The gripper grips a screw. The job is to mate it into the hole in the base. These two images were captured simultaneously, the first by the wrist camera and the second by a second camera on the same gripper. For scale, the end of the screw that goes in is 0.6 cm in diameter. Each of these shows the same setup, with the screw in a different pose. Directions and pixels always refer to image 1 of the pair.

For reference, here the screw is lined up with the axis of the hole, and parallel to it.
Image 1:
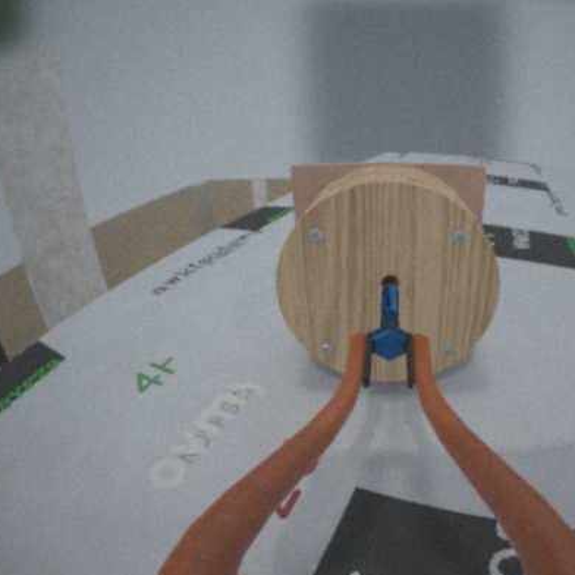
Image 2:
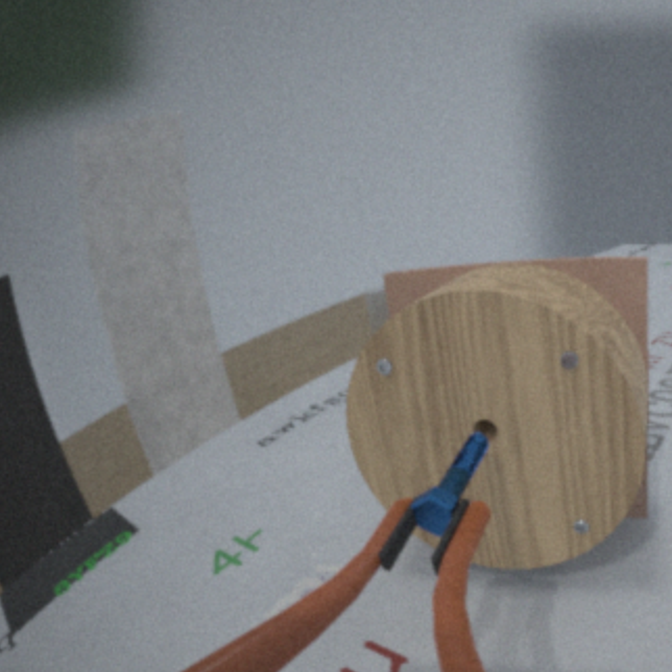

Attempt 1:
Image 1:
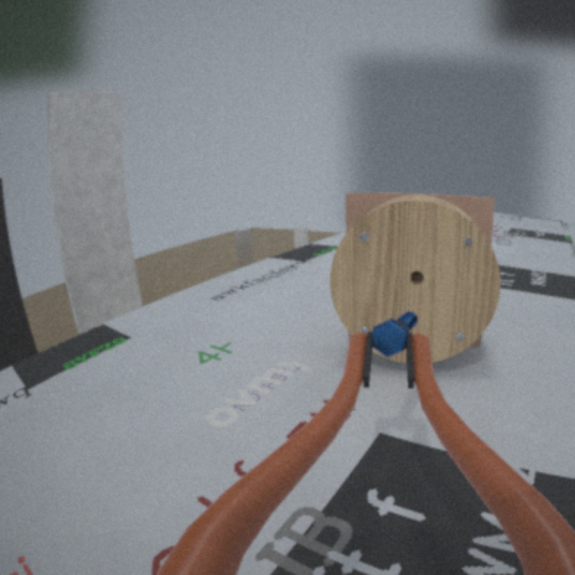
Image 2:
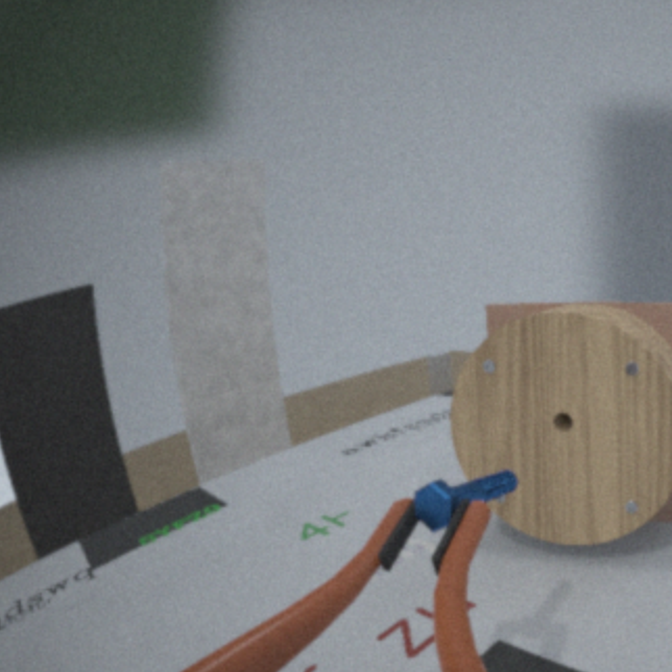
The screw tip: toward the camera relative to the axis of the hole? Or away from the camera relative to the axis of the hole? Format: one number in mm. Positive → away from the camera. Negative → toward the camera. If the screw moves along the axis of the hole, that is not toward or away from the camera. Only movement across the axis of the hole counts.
0
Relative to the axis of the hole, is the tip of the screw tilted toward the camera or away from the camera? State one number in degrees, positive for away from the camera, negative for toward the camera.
+12
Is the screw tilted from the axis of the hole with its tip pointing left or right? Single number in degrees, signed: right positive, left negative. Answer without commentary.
+9
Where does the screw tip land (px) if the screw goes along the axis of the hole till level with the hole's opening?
(416, 278)

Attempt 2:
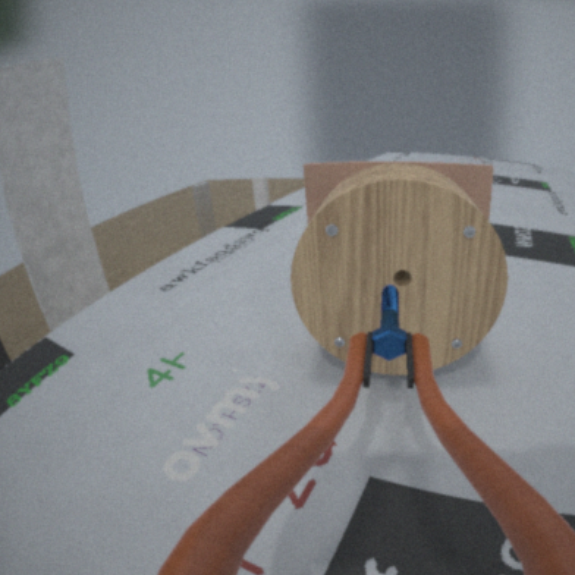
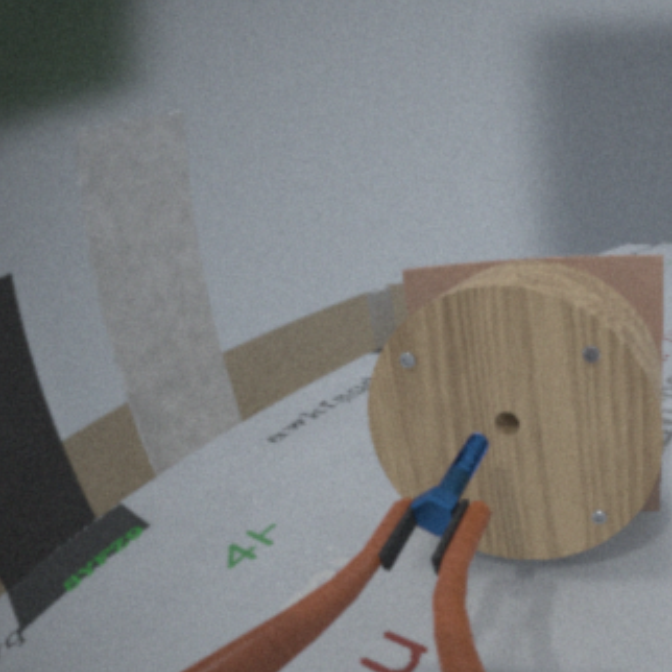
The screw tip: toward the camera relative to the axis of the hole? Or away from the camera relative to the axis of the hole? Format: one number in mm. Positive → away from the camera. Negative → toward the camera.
0
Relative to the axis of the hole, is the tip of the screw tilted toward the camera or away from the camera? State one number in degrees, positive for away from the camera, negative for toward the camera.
0
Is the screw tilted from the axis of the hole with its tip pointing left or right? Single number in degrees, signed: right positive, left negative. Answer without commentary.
0
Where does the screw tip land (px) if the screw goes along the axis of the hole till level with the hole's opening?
(390, 277)

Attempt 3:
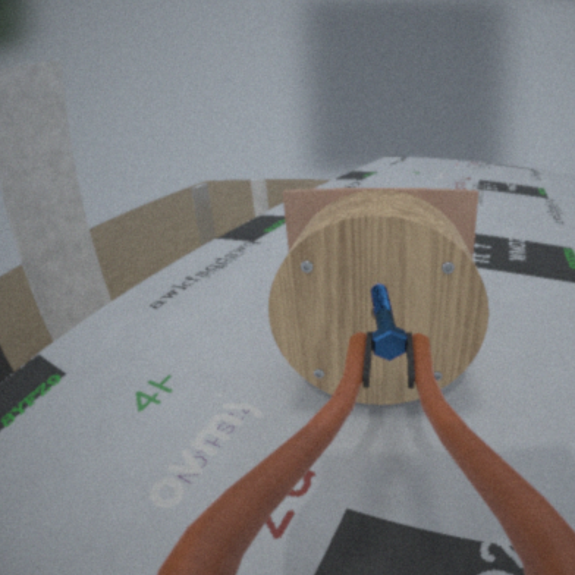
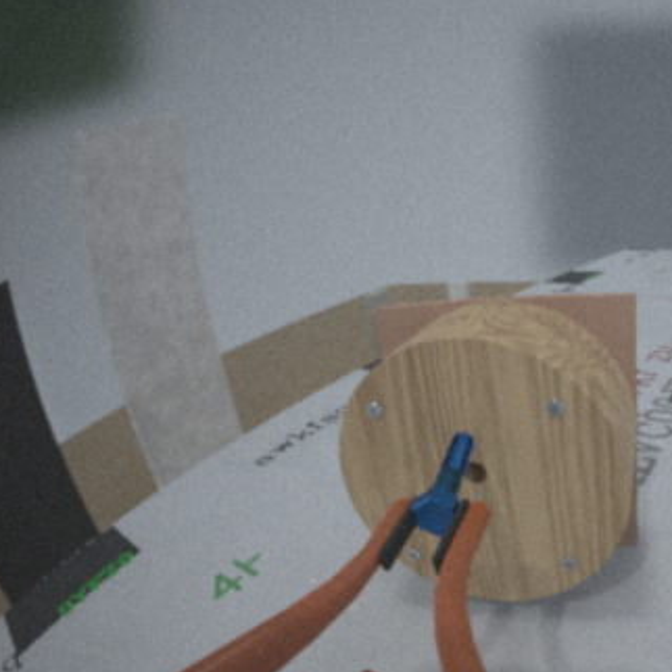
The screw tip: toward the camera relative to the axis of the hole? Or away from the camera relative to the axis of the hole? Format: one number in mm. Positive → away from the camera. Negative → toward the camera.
-11
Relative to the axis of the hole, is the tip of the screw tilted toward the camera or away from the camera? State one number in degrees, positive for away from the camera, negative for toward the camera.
-1
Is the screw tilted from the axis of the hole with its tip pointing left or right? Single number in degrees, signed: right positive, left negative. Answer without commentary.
-8
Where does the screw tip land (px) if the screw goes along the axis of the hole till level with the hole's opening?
(379, 286)

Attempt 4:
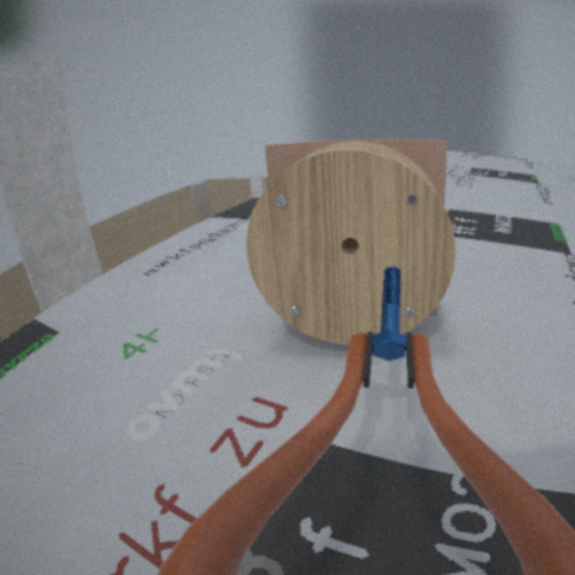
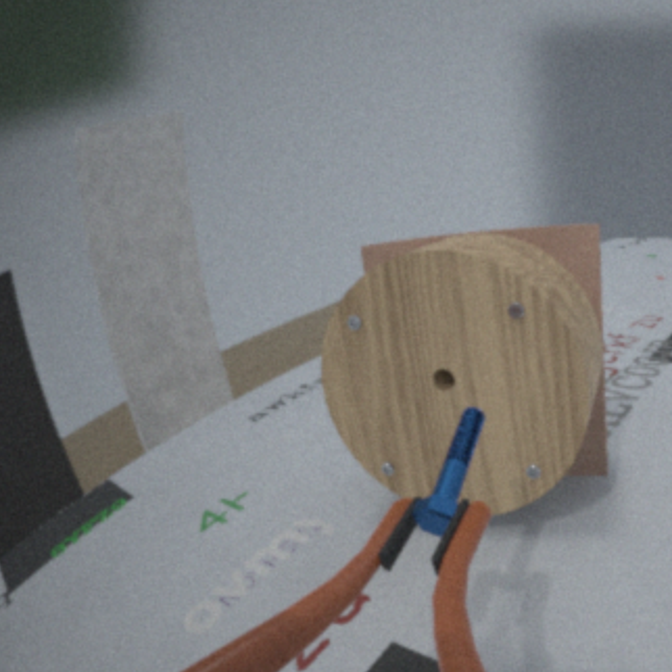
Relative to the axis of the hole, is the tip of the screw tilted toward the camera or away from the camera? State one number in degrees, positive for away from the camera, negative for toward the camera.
-18
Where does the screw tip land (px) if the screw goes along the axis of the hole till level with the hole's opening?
(392, 247)
